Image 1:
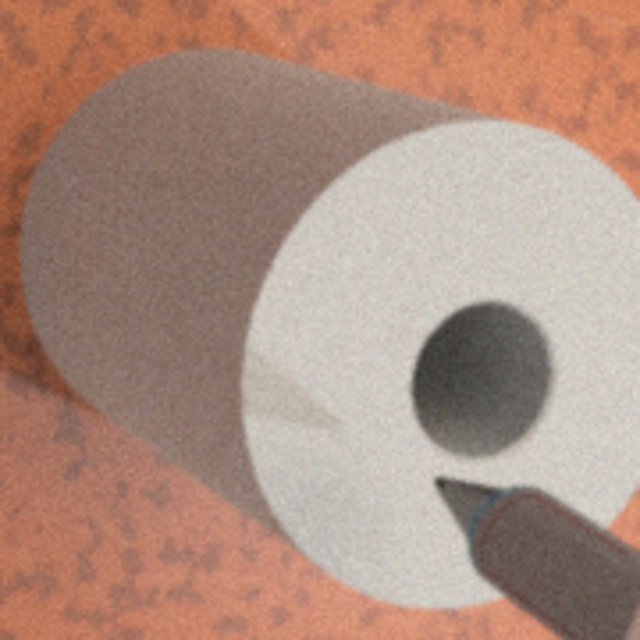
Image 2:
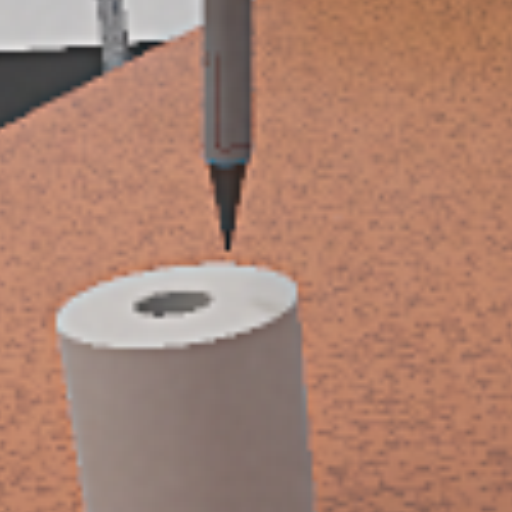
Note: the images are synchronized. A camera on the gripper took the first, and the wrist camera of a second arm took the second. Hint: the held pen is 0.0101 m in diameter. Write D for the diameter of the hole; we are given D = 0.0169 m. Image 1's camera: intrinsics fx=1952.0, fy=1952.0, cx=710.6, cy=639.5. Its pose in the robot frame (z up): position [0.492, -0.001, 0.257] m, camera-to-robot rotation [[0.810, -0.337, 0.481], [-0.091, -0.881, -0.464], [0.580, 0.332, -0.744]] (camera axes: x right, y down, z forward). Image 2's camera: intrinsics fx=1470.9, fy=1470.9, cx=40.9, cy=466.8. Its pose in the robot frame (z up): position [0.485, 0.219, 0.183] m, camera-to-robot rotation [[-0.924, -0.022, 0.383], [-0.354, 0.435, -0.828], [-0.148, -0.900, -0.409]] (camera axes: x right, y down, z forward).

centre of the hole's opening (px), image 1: (484,382)
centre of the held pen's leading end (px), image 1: (437,481)
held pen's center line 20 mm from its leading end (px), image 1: (517,536)
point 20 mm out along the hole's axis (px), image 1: (584,429)
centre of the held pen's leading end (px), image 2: (227,249)
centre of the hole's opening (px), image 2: (173,301)
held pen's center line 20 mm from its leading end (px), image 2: (227,158)
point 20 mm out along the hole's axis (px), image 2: (162,212)
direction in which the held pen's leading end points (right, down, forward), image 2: [0.06, 0.87, 0.49]
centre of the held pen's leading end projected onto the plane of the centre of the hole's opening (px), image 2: (231,293)
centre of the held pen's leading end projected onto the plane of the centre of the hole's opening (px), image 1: (393,455)
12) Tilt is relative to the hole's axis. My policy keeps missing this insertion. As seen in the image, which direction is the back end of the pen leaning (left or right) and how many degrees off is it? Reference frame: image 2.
Right, 5 degrees
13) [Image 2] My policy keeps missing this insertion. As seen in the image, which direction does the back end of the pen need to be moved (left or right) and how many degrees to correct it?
Left, 5 degrees
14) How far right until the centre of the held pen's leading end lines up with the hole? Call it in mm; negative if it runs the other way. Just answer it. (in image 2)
-12.7
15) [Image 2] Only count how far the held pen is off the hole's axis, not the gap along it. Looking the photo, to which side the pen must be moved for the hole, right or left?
Left
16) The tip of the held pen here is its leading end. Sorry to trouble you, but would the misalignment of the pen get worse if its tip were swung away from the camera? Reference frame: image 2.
Yes
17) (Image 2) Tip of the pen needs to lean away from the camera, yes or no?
No
